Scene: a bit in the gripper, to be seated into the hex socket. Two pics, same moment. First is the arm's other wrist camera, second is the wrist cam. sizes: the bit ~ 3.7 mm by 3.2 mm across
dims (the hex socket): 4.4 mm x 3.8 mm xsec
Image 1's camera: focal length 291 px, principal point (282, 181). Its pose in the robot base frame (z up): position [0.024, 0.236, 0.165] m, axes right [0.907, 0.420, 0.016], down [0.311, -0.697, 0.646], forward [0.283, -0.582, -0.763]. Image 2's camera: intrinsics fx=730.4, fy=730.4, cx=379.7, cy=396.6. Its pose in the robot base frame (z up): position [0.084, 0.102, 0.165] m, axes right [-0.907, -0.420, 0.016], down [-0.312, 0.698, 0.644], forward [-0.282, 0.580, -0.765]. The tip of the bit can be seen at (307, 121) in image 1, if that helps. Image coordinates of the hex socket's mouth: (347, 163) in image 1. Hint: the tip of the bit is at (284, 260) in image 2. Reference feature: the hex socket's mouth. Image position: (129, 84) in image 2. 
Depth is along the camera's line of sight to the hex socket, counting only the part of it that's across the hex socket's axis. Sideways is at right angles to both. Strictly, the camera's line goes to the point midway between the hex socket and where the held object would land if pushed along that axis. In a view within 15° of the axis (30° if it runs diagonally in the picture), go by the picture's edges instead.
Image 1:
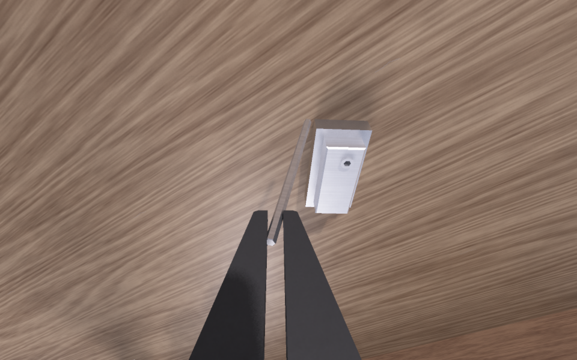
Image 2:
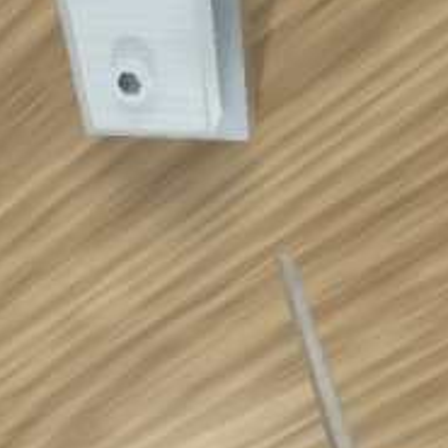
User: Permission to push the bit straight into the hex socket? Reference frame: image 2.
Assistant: Not yet. Tilt the bit's back end 12° left and 7° to the far side, pivoting on its tip. Shift the bit 38.1 mm left and 16.6 mm to the near side. Then slide it straight in.
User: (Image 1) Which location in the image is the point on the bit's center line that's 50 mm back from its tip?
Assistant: (288, 185)
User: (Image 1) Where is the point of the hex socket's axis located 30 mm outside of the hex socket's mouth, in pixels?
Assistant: (358, 198)
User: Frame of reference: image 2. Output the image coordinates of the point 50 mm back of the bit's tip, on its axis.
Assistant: (333, 417)
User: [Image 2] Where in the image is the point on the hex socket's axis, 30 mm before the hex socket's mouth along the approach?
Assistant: (80, 146)
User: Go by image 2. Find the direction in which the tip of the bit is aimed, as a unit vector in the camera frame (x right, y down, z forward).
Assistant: [-0.25, -0.62, 0.74]
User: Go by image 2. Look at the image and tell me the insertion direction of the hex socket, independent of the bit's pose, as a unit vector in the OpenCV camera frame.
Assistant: [-0.02, -0.64, 0.76]
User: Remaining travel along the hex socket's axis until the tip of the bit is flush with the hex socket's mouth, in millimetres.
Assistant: 7.3 mm
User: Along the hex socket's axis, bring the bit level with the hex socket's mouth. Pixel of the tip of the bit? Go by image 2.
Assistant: (287, 243)
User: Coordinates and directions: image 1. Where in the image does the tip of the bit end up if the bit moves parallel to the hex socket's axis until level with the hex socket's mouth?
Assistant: (306, 114)
